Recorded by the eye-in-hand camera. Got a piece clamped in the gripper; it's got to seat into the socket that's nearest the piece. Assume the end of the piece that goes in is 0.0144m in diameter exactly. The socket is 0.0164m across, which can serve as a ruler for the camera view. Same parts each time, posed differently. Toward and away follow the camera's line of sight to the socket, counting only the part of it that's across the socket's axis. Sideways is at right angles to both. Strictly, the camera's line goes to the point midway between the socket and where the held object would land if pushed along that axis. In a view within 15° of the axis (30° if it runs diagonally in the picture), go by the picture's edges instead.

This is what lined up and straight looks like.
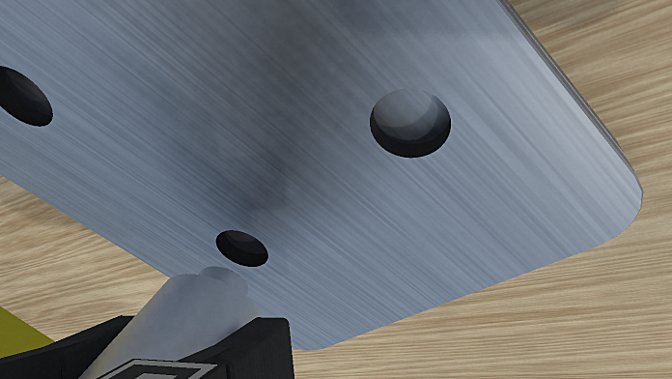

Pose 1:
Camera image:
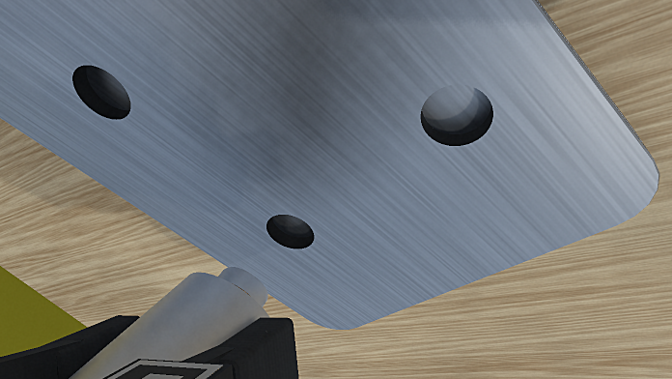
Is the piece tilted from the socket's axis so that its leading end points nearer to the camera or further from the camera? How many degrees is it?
Nearer, 6°
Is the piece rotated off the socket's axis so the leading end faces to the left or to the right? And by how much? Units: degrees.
Right, 10°
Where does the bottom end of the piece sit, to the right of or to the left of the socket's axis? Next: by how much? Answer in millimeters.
Left, 6 mm
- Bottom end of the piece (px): (246, 283)
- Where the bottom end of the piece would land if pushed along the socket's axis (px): (277, 217)
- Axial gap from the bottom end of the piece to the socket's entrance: 25 mm

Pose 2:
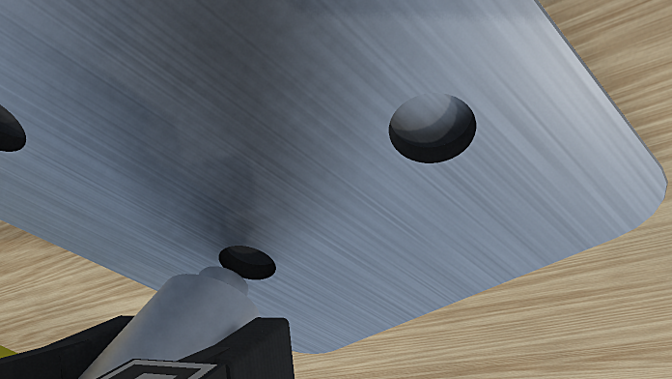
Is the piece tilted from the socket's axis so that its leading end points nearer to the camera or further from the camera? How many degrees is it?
Further, 1°
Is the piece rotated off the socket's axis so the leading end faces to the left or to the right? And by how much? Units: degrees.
Right, 6°
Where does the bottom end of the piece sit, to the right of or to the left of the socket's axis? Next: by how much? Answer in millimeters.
Left, 4 mm
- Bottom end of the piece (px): (224, 282)
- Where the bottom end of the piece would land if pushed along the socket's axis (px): (231, 265)
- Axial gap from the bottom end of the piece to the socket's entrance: 6 mm
